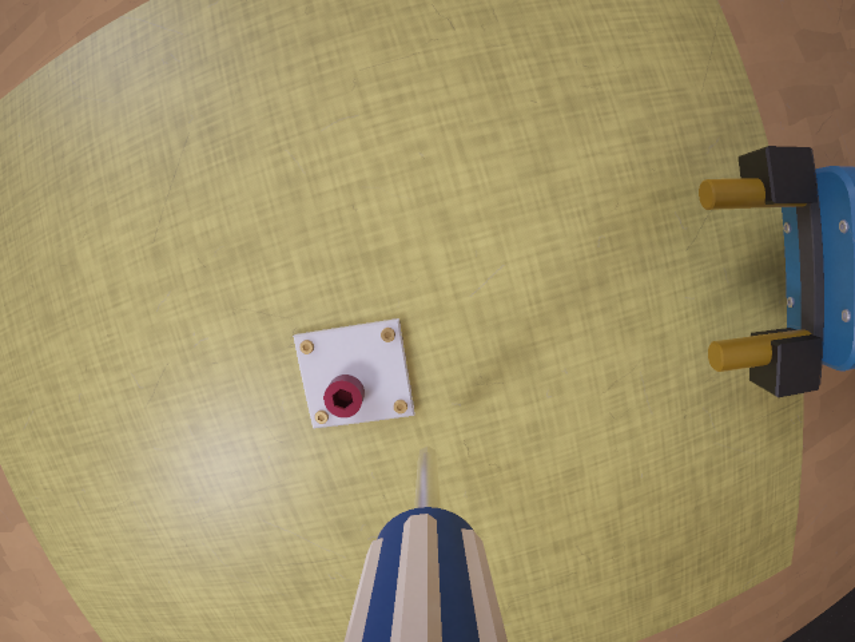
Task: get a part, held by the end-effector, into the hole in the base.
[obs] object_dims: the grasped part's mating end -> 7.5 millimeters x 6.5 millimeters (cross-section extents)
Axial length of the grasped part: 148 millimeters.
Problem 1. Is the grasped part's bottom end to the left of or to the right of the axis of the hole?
right

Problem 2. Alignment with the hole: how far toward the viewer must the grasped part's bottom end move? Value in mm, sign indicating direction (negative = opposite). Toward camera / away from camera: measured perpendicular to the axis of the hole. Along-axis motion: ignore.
12.7

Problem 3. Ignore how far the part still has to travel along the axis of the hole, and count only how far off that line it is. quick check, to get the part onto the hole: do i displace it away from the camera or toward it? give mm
toward the camera, 12.7 mm

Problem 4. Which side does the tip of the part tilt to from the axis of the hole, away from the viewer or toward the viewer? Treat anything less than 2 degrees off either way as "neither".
away

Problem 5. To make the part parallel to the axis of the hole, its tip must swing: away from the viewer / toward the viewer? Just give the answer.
toward
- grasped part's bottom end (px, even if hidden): (427, 454)
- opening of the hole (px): (342, 399)
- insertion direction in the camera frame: [-0.02, -0.15, 0.99]
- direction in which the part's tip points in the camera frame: [0.00, 0.00, 1.00]
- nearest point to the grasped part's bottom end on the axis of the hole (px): (338, 407)
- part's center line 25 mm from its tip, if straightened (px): (428, 483)
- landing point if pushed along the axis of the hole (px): (427, 445)
